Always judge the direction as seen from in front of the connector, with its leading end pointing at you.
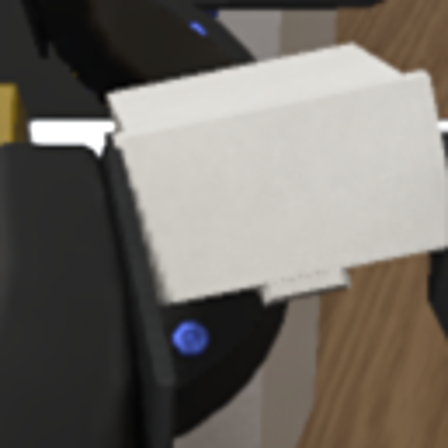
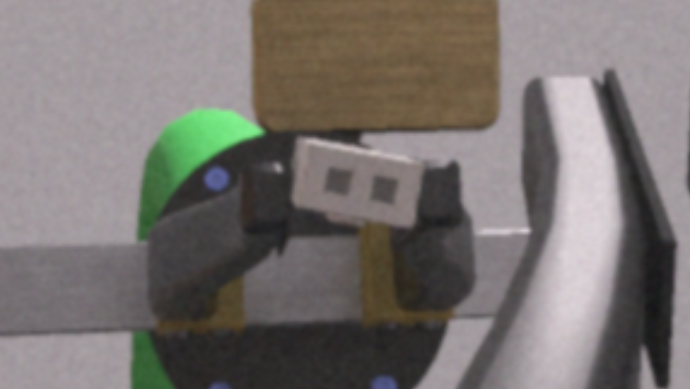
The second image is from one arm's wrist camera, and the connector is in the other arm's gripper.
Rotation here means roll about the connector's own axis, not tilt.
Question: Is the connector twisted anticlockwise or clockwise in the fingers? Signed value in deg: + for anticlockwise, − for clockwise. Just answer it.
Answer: -12
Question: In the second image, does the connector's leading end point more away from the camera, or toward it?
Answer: Toward
